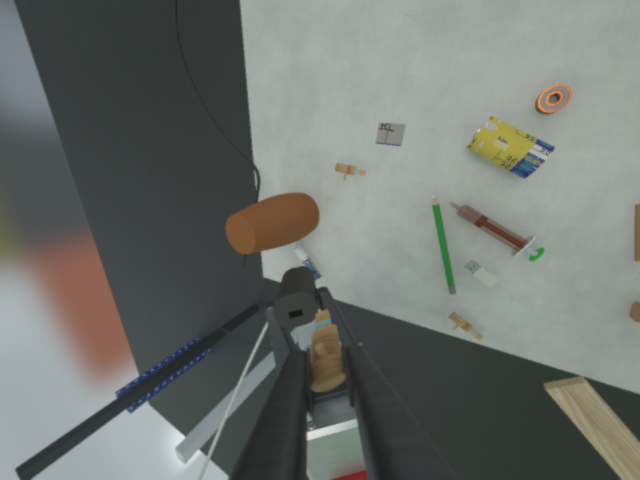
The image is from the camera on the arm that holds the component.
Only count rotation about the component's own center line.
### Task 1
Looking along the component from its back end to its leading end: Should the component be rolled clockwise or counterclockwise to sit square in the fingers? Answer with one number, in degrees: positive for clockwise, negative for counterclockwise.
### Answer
21.4

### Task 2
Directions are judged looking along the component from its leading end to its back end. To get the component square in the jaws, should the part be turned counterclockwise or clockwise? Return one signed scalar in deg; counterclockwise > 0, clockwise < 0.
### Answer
21.4
